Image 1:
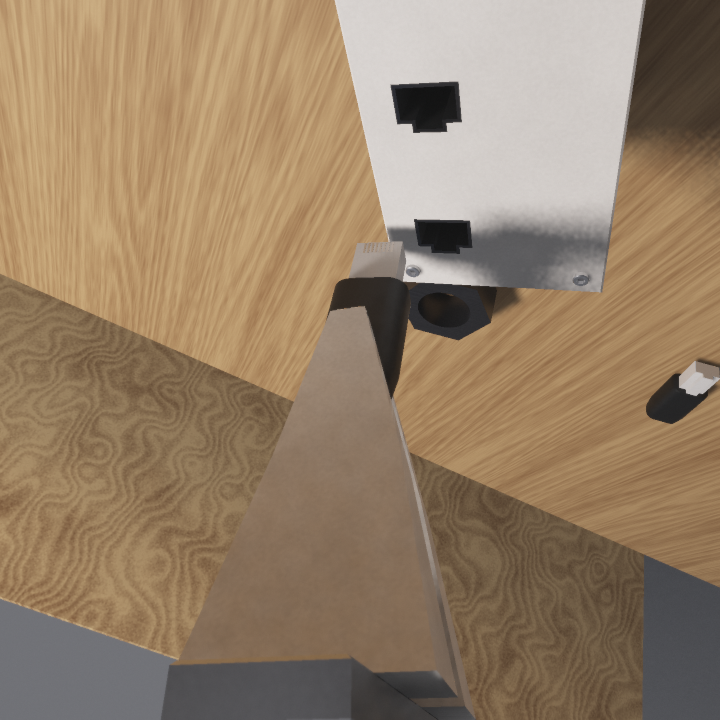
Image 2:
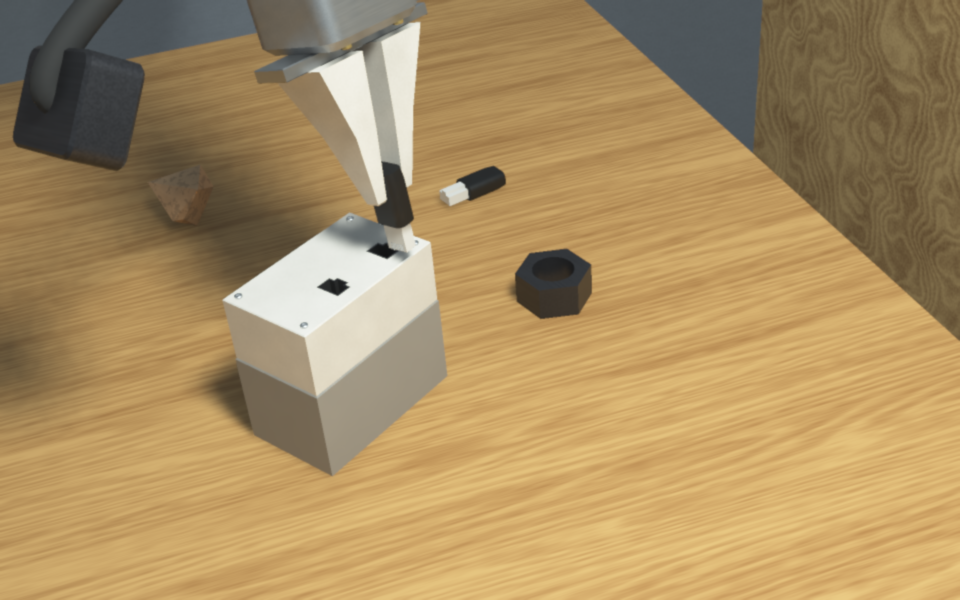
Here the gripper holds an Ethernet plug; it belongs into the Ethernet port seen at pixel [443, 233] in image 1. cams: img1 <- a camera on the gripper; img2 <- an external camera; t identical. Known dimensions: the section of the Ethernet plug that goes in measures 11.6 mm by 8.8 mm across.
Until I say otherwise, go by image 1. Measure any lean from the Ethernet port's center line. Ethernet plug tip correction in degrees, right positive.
5

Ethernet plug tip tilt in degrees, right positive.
-5

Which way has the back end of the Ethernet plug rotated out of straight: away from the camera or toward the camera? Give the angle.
Toward the camera, 4°

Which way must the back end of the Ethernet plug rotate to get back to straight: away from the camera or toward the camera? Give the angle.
Away from the camera, 4°

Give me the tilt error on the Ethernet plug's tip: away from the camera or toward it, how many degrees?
Away from the camera, 4°

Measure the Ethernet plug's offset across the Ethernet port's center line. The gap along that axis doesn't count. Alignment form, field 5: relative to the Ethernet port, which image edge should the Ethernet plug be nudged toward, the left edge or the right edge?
Right edge

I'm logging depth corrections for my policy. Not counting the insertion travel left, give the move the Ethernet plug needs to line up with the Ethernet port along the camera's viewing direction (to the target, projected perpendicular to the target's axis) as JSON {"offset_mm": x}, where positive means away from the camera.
{"offset_mm": -4.8}

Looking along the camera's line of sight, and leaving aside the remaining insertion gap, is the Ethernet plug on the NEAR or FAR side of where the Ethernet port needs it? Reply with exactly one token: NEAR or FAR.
FAR
